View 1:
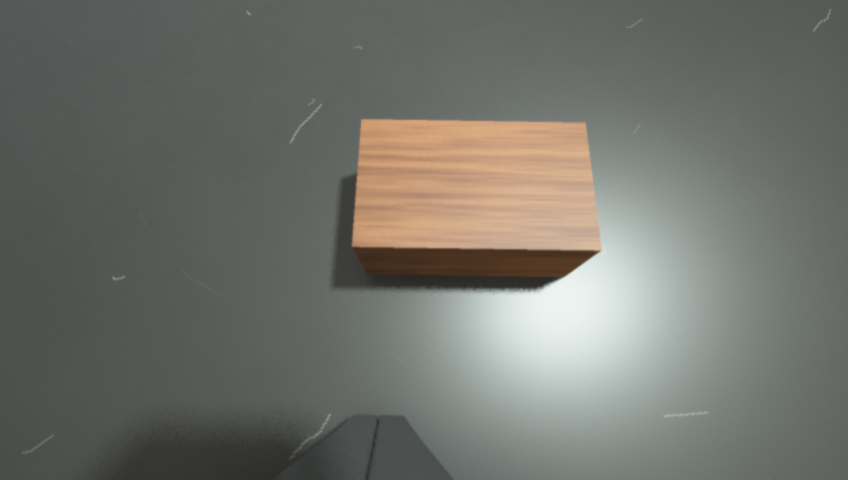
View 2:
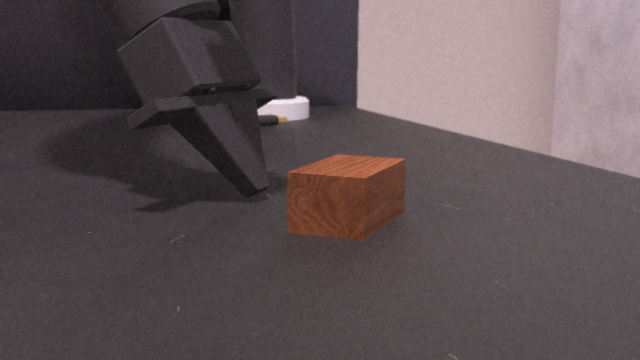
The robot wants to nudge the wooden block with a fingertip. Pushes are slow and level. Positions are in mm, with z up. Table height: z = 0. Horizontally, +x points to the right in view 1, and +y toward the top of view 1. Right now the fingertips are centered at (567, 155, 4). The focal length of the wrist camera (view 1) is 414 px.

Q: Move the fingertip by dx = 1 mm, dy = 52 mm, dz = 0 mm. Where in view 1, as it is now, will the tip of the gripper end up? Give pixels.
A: (390, 226)

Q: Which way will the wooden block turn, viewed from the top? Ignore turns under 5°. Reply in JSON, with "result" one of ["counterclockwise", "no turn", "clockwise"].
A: {"result": "clockwise"}

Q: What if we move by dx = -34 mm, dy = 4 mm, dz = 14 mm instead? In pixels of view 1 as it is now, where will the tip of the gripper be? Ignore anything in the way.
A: (208, 416)
